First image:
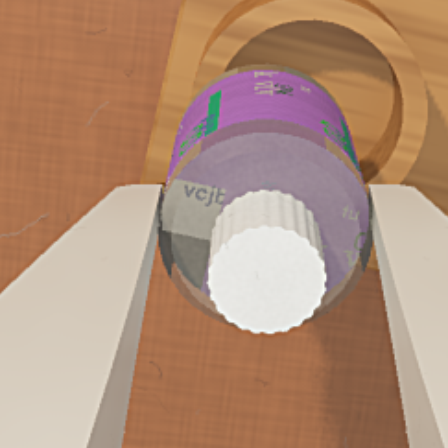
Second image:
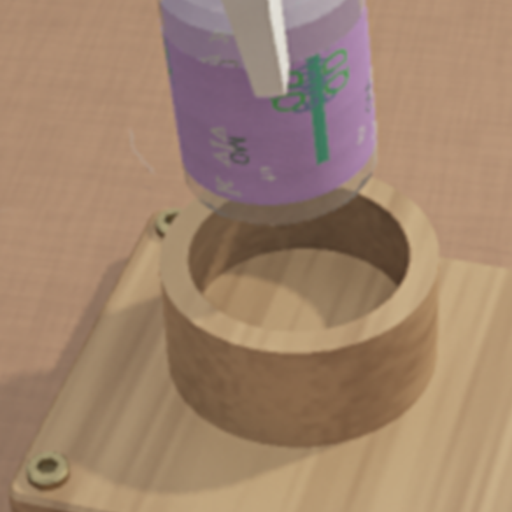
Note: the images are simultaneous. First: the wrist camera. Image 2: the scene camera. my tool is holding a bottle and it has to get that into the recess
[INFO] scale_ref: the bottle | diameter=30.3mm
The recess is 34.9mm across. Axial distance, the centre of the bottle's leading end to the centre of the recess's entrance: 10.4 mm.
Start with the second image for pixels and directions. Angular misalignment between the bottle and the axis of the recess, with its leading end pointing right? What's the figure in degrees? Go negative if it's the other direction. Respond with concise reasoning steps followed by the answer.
Leading end at x=281, y=169
10 mm back along its center line: x=275, y=119
If it were straight, that would be at x=279, y=118
The difference has a component of 3.8 px left
At about 6.54 px/mm, that's 3.8 / 6.54 = 0.6 mm
Its back end leans asin(0.6 / 10) = 3° that way, so its leading end points right
=> 3
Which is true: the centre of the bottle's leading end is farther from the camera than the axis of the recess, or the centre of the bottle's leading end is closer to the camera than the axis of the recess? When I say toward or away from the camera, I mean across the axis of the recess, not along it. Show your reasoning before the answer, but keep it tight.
The second image: leading end at x=281, y=169, recess at x=299, y=254
The first image: leading end at x=263, y=144, recess at x=308, y=113
Let g be the gap along the axis, d the offset away from the second image's camera, and s the offset to the right in the second image
s ≈ -2.2 mm
In the second image it looks 13.4 mm out along the axis: 0.75 g + 0.67 d = 13.4
In the first image it looks -8.7 mm across the axis (right is positive): -1.0 d + 0.08 s = -8.7
Solving: g = 10.3 mm, d = 8.5 mm
=> Farther
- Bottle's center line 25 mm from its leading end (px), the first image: x=264, y=199
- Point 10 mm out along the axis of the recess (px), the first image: x=311, y=127
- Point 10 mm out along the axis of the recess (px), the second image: x=297, y=206
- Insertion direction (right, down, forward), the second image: [0.03, 0.76, 0.65]
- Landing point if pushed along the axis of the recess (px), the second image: x=283, y=219
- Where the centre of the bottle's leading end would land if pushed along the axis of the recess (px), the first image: x=263, y=128
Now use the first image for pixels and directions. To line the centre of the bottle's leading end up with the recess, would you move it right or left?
Right
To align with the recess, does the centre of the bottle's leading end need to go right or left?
Right
